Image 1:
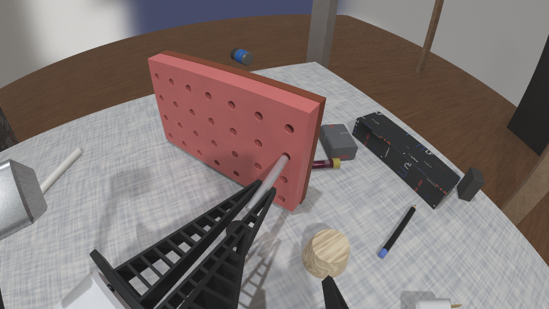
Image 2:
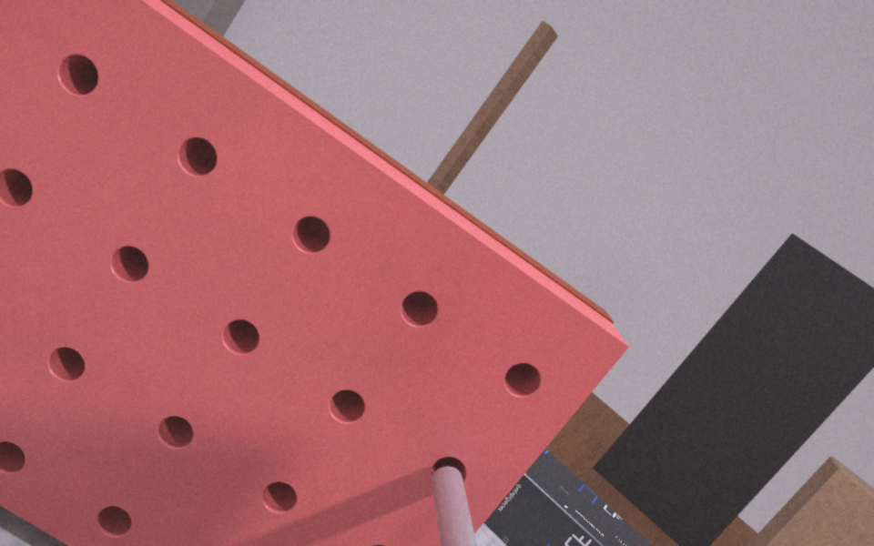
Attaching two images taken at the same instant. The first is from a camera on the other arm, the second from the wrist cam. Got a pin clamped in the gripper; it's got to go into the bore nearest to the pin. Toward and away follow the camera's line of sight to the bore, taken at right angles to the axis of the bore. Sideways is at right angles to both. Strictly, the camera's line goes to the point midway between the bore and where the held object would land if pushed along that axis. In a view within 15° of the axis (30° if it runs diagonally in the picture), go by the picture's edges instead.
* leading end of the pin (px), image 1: (284, 158)
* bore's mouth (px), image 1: (286, 156)
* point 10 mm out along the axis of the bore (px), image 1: (279, 163)
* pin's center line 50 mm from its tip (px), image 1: (254, 202)
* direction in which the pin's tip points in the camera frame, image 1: [0.43, -0.60, 0.67]
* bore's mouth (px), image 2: (448, 473)
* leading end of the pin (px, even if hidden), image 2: (446, 478)
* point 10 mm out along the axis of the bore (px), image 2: (448, 496)
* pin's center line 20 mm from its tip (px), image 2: (456, 534)
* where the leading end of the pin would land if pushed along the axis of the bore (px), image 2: (446, 474)
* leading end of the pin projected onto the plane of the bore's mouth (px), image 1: (285, 157)
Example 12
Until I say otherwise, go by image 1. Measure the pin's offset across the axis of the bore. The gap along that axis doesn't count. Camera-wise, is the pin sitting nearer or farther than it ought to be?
farther
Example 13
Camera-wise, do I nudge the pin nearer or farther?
nearer
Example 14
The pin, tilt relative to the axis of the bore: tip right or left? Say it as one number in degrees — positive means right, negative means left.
-6
